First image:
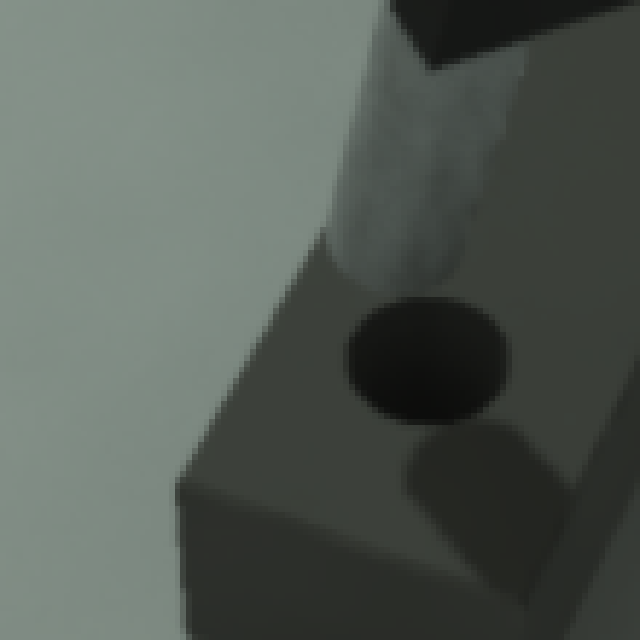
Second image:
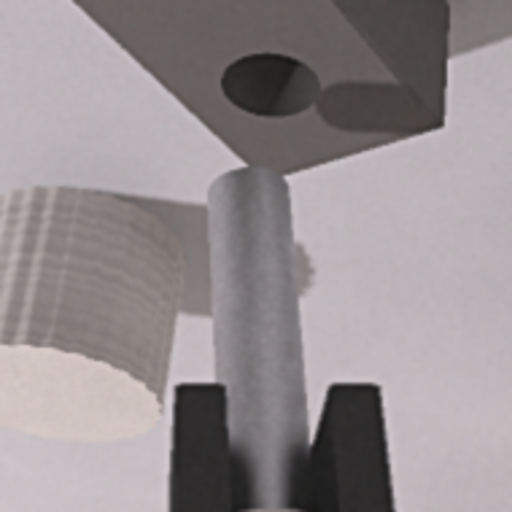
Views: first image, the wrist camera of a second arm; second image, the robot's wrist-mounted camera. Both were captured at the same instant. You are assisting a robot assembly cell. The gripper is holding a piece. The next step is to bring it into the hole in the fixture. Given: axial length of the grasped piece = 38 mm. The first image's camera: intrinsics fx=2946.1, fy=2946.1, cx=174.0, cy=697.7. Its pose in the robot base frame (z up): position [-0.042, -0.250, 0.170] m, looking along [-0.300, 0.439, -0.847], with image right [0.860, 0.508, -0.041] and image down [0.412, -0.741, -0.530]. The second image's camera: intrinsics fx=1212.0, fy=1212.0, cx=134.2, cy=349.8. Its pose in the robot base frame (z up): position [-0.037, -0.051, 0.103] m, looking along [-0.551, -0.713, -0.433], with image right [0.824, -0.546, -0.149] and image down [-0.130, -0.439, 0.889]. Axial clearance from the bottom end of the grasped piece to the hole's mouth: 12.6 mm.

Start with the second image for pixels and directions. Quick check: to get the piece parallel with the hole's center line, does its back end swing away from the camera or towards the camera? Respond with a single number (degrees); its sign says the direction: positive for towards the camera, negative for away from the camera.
-5
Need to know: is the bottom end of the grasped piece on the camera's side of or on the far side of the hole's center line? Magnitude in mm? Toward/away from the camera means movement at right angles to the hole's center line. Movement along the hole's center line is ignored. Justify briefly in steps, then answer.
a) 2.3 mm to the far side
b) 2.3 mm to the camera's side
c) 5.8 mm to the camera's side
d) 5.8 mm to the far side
The second image: leading end at [248, 193], hole at [270, 86]
The first image: leading end at [395, 236], hole at [428, 359]
Let g be the gap along the axis, d the offset away from the second image's camera, and s the offset to the right in the second image
s ≈ -0.9 mm
In the second image it looks 11.3 mm out along the axis: 0.78 g + 0.63 d = 11.3
In the first image it looks 7.5 mm out along the axis: 0.62 g - 0.41 d - 0.66 s = 7.5
Solving: g = 12.6 mm, d = 2.3 mm
Answer: a
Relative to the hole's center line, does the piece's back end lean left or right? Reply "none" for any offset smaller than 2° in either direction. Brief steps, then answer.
Leading end at [248, 193]
30 mm back along its center line: [263, 446]
If it were straight, that would be at [214, 454]
The difference has a component of 47.7 px right
At about 10.61 px/mm, that's 47.7 / 10.61 = 4.5 mm
Its back end leans asin(4.5 / 30) = 9° that way, so its leading end points left
Answer: right
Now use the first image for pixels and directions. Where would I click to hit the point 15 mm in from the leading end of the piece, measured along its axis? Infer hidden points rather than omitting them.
[439, 83]
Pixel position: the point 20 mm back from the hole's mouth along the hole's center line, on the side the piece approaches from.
[439, 149]
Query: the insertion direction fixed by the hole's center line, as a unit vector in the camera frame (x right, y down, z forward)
[0.04, 0.53, 0.85]
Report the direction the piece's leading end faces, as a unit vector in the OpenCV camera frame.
[-0.10, 0.44, 0.89]
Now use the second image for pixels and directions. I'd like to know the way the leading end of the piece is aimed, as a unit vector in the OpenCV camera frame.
[0.00, -0.86, 0.51]
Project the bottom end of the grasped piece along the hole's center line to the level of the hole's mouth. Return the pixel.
[260, 98]
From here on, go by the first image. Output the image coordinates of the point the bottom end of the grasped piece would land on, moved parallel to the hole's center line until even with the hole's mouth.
[390, 364]
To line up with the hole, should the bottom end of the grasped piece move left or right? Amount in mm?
right, 2.4 mm
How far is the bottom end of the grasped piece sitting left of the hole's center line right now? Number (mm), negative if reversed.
2.4
